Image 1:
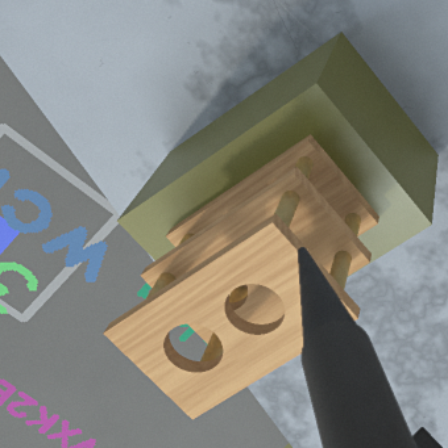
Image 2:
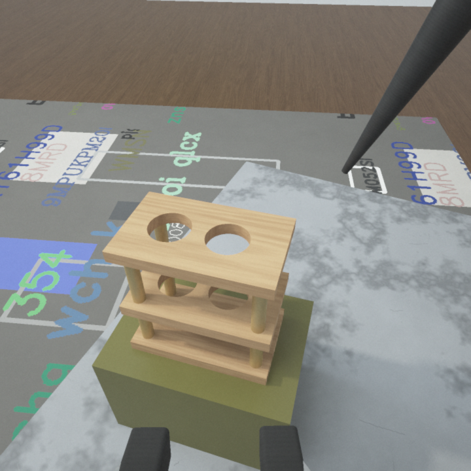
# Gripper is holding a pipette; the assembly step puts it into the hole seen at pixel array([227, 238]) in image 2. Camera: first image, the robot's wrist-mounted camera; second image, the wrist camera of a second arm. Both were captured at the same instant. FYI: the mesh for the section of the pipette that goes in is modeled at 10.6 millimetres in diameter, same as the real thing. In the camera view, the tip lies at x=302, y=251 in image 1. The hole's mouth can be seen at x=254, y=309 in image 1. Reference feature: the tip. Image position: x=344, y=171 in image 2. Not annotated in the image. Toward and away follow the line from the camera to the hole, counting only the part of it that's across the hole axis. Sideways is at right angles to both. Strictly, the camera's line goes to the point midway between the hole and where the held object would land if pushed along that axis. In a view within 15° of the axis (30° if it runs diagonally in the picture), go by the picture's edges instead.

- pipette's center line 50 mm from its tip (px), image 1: x=335, y=348
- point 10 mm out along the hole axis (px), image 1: x=245, y=332
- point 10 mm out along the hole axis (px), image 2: x=227, y=215
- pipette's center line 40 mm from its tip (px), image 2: x=433, y=43
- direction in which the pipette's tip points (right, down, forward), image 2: [-0.32, 0.62, 0.72]
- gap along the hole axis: 23.2 mm
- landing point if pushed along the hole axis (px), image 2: x=332, y=229
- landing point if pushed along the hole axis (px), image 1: x=319, y=203
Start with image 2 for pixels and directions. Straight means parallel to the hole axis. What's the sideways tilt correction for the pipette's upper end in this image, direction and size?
Left, 19°
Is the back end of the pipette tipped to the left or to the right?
right
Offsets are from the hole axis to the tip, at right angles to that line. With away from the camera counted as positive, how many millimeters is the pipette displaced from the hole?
9.8 mm
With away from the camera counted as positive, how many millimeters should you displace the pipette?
-9.8 mm
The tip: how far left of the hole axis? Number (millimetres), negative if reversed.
-34.5
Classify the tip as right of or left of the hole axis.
right
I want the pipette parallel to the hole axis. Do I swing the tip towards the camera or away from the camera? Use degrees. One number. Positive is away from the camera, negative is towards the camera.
-4
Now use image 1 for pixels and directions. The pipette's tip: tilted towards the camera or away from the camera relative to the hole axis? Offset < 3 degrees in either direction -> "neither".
away
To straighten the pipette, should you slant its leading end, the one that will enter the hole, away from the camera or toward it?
toward
